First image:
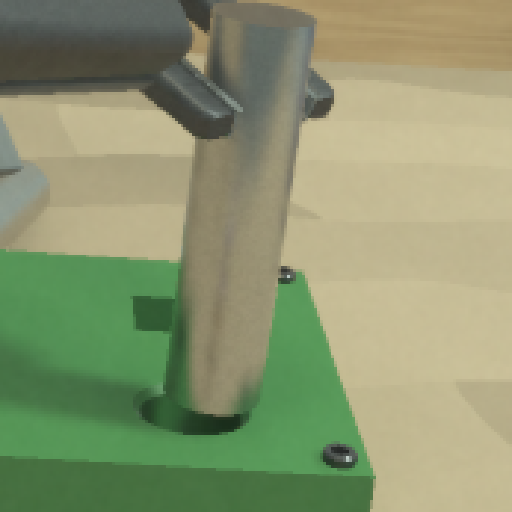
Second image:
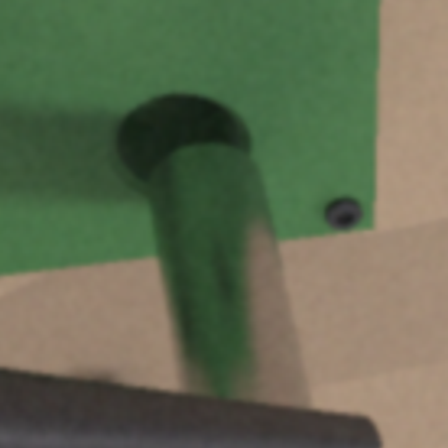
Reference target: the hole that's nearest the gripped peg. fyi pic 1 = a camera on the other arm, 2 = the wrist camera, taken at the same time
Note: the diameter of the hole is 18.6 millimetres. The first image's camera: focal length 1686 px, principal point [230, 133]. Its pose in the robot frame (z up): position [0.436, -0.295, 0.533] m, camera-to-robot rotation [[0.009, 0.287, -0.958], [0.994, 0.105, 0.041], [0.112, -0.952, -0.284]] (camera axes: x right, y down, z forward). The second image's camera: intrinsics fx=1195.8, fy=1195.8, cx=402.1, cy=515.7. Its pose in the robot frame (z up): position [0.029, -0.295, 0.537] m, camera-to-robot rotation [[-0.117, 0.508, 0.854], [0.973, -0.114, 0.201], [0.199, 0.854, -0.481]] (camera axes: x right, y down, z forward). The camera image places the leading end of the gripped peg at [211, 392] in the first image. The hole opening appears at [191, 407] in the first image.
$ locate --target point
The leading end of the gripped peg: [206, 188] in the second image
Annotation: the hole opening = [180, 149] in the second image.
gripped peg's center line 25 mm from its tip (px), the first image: [230, 262]
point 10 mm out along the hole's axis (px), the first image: [197, 357]
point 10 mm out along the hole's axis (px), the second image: [187, 198]
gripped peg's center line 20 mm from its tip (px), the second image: [225, 290]
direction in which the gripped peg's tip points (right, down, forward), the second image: [-0.22, -0.85, 0.48]
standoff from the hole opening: 5 mm
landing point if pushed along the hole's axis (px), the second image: [202, 165]
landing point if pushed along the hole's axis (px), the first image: [208, 417]
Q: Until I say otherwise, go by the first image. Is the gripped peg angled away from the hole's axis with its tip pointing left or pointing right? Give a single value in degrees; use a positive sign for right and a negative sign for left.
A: -1
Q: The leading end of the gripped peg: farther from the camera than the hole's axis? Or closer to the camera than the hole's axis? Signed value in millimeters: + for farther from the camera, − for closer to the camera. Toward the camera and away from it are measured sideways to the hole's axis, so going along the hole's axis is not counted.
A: -3
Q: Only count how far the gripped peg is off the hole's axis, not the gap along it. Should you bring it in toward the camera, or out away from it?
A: Out away from it
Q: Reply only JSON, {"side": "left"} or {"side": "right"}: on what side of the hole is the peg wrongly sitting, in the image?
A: {"side": "right"}
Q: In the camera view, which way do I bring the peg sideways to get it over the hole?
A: To the left
